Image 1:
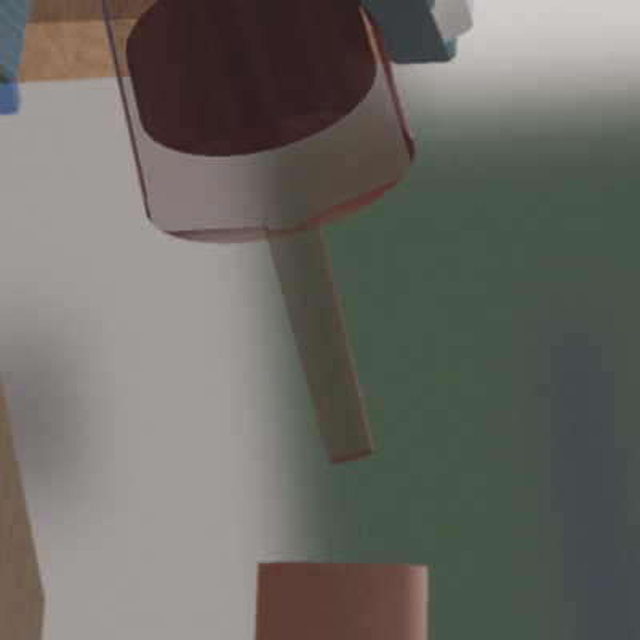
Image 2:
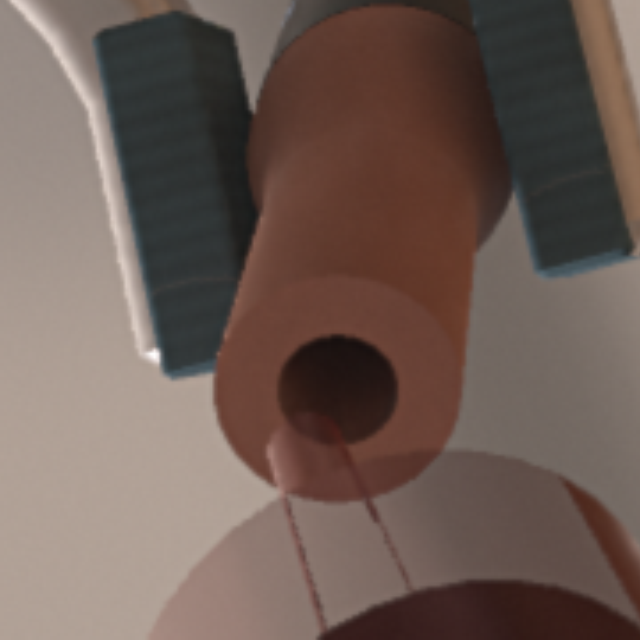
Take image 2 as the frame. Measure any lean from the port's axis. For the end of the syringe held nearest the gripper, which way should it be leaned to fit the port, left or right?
left
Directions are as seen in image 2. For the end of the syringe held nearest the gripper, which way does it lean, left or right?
right
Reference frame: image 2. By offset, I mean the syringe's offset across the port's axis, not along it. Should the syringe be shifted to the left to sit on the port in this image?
No
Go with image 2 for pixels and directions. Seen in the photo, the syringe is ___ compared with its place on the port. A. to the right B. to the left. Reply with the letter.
B
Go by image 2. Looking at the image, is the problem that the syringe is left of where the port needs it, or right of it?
It's left of it.
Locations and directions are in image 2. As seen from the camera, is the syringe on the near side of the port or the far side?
near
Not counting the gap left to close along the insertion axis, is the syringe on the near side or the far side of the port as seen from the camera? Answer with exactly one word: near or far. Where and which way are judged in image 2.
near
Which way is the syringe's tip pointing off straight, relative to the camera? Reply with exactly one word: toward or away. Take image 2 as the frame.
away
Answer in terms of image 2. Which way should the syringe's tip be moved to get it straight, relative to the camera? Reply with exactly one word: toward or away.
toward
